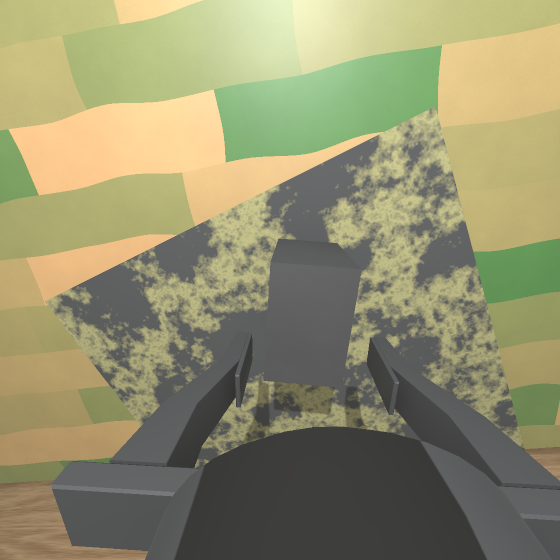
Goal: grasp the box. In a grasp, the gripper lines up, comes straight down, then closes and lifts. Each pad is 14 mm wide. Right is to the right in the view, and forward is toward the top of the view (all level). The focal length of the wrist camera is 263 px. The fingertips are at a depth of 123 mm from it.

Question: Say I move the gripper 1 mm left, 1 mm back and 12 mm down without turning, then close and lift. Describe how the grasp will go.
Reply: It's held firmly, and lifts cleanly.
